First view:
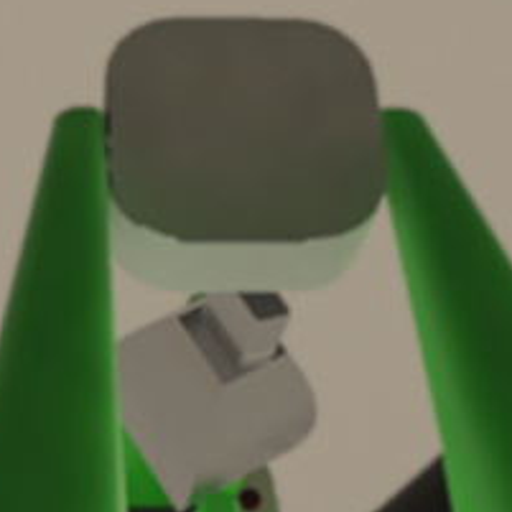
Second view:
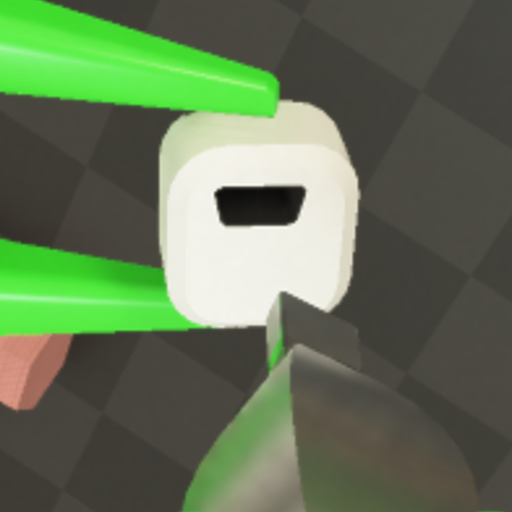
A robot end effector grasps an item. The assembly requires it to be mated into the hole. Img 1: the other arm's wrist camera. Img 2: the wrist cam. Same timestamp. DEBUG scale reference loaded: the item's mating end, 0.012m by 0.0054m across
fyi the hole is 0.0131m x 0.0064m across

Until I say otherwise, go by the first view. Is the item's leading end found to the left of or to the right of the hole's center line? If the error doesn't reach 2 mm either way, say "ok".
ok
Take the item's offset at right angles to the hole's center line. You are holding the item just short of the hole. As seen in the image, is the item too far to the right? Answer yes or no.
No
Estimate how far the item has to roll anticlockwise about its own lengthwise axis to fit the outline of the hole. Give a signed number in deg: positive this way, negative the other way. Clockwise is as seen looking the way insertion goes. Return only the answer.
30
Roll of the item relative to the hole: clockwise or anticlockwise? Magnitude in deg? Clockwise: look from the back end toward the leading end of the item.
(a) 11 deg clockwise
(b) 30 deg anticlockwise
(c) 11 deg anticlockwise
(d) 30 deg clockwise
d
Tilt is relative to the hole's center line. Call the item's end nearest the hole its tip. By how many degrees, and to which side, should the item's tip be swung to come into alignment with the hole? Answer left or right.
3 degrees, left
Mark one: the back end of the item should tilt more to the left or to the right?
right
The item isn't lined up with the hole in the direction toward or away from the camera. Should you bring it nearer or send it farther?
Nearer
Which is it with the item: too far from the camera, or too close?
Too far from the camera, 1.8 mm.
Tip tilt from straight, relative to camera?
7° away from the camera.
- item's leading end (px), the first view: [252, 286]
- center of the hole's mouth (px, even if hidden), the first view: [286, 198]
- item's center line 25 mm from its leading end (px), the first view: [217, 370]
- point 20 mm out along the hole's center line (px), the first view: [264, 269]
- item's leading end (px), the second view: [308, 321]
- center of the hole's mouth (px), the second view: [259, 206]
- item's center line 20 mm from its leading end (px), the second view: [318, 428]
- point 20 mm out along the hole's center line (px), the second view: [281, 281]
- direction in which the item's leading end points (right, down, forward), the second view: [-0.01, -0.68, 0.73]
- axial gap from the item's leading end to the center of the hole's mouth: 29.6 mm
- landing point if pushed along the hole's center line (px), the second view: [273, 206]
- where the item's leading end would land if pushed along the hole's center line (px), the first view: [284, 183]
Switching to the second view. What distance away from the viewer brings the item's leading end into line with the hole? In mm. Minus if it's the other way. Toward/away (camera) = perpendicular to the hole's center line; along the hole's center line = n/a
-0.7
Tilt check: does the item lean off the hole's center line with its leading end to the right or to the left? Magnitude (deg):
7 deg right
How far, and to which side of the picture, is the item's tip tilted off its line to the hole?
7° to the right
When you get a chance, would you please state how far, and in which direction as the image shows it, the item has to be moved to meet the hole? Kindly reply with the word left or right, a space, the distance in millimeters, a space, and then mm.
left 1.9 mm
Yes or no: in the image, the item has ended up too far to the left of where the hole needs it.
No
